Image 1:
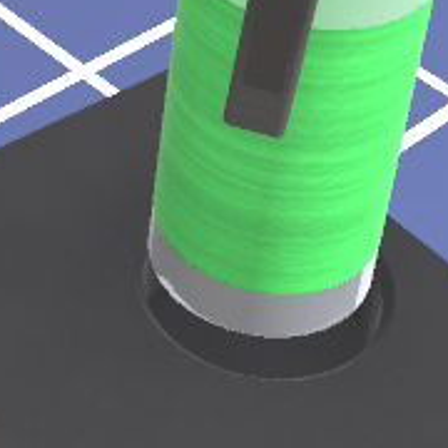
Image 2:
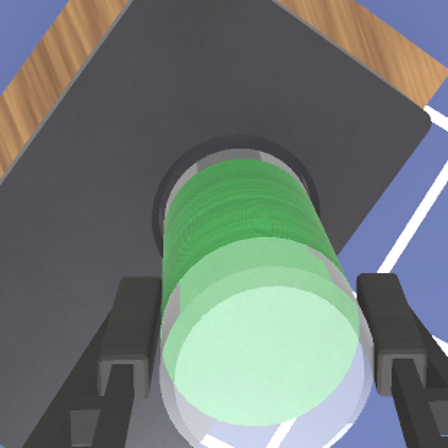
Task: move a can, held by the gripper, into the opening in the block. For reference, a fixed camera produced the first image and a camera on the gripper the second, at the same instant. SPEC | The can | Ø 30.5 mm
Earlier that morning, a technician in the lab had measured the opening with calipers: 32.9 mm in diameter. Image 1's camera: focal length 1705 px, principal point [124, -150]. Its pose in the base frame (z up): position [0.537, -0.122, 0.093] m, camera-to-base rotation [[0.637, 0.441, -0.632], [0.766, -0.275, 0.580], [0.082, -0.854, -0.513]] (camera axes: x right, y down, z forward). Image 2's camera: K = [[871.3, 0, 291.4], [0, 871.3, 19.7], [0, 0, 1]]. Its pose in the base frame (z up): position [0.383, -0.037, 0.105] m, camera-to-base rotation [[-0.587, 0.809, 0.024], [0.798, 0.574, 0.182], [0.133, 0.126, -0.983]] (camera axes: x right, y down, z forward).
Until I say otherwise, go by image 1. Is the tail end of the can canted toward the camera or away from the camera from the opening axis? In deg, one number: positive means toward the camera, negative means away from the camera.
0

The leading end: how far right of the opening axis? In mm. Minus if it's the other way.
-1.0

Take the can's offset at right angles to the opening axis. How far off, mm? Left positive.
1.0 mm
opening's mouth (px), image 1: [263, 277]
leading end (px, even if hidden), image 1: [258, 262]
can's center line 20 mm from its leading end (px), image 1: [277, 149]
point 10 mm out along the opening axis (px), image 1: [272, 223]
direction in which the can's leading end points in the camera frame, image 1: [-0.08, 0.85, 0.51]
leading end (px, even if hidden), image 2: [237, 216]
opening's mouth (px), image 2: [236, 216]
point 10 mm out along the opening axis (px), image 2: [240, 233]
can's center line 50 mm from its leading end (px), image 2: [260, 329]
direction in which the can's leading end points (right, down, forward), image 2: [-0.13, -0.13, 0.98]
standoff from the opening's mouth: 2.6 mm
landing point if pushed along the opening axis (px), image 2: [236, 212]
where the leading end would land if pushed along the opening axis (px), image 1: [256, 275]
